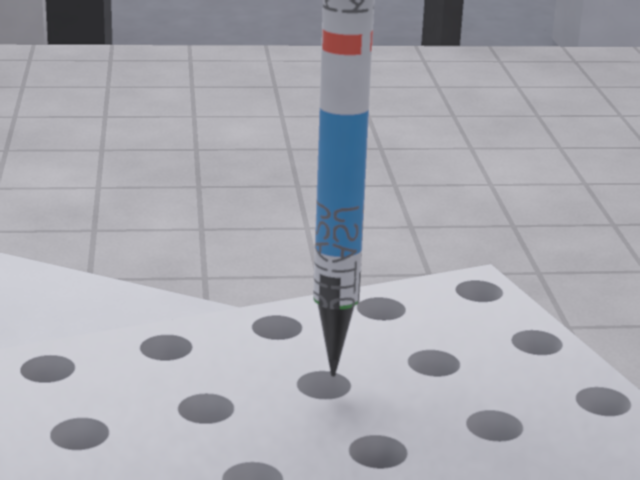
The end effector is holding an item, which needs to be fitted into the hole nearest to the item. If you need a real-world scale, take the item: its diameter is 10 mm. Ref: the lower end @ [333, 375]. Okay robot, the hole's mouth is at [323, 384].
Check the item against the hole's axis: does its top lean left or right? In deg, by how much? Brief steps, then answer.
Lower end at [333, 375]
50 mm back along its center line: [342, 158]
If it were straight, that would be at [343, 163]
The difference has a component of 1.5 px left
At about 4.94 px/mm, that's 1.5 / 4.94 = 0.3 mm
Its top leans asin(0.3 / 50) = 0° that way
Answer: 0 deg
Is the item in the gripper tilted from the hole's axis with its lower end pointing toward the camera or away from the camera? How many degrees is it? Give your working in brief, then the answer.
Lower end at [333, 375]
50 mm back along its center line: [342, 158]
If it were straight, that would be at [343, 163]
The difference has a component of 4.8 px away from the camera
At about 1.88 px/mm, that's 4.8 / 1.88 = 2.6 mm
Its top leans asin(2.6 / 50) = 3° that way, so its lower end points toward the camera
Answer: toward, 3 deg
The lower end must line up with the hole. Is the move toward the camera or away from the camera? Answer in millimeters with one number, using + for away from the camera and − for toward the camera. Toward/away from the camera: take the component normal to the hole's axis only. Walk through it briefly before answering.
Lower end at [333, 375], hole at [323, 384]
Gap along the axis ≈ 5.1 mm
Pushed straight in, it lands at [332, 395]
Its miss has a component of 10.5 px toward the camera
Scale that way ≈ 2.41 px/mm
Offset = 10.5 / 2.41 = 4.4 mm
Answer: 4.4
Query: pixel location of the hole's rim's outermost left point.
[296, 383]
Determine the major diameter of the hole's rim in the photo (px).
55 px
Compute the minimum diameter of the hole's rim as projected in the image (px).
29 px
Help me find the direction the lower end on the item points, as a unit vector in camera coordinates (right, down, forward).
[-0.03, 0.92, 0.39]
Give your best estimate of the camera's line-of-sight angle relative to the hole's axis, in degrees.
58 deg
